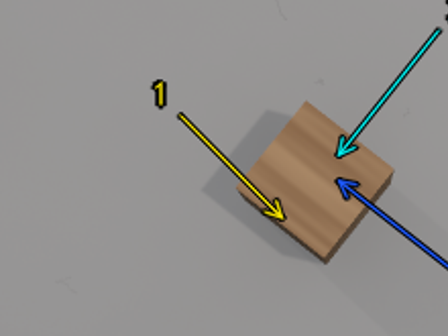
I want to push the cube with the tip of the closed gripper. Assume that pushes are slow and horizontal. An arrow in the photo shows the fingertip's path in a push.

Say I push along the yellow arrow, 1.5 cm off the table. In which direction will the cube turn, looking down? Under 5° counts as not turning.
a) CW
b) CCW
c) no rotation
b
